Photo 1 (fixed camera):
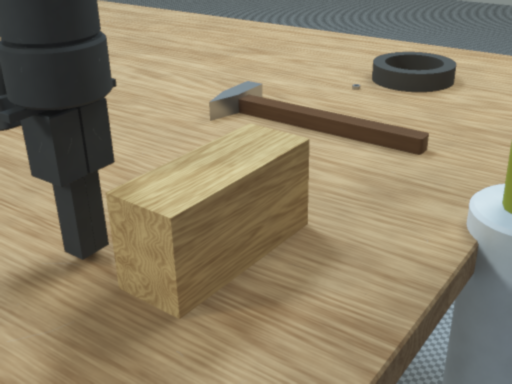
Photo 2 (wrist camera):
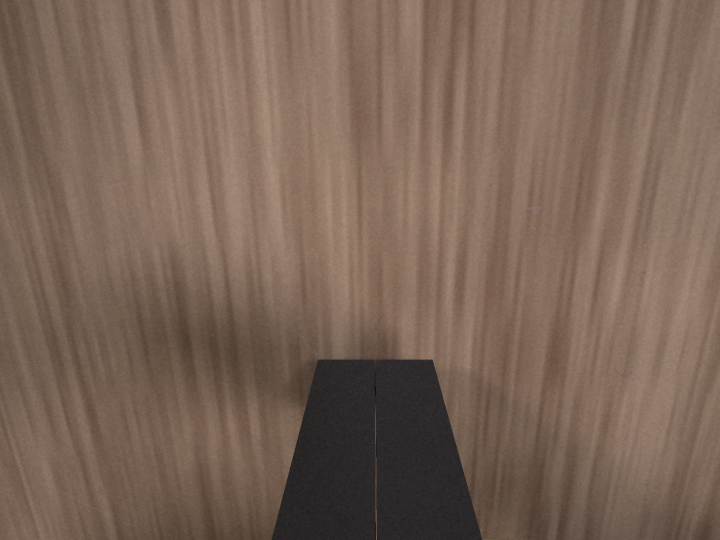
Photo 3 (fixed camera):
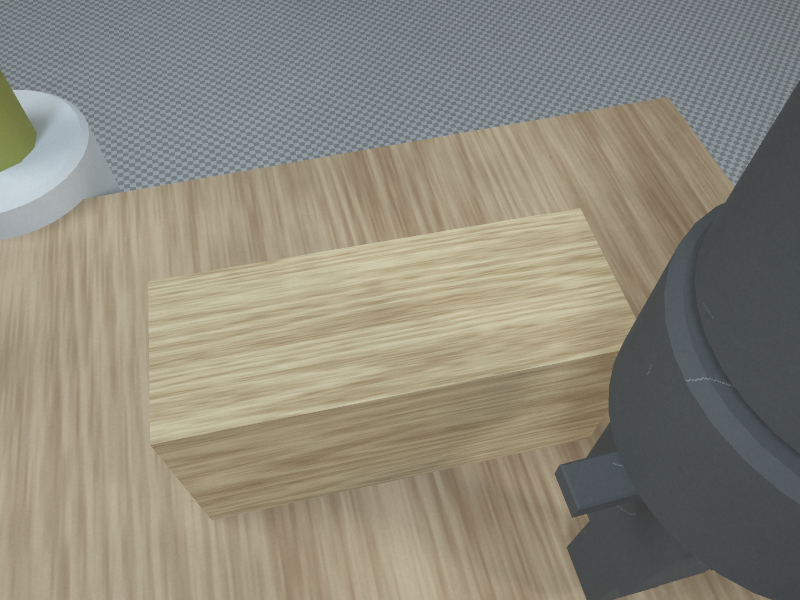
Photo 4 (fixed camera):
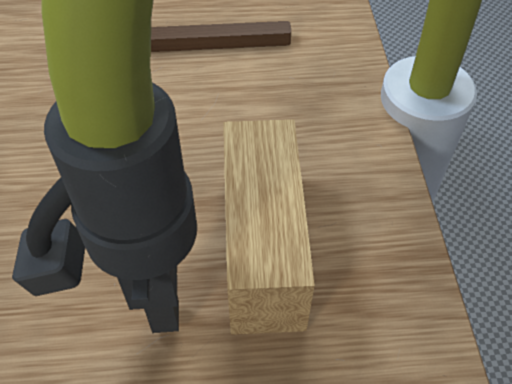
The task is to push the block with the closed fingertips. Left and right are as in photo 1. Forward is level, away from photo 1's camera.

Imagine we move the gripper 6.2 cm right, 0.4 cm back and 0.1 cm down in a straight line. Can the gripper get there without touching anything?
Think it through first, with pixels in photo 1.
Path of the gripper's tip: (87, 248) to (169, 251)
Height above the table: 0.8 cm to 0.7 cm
After 4.0 cm, a finger hits the block at (120, 185).
Answer: No.
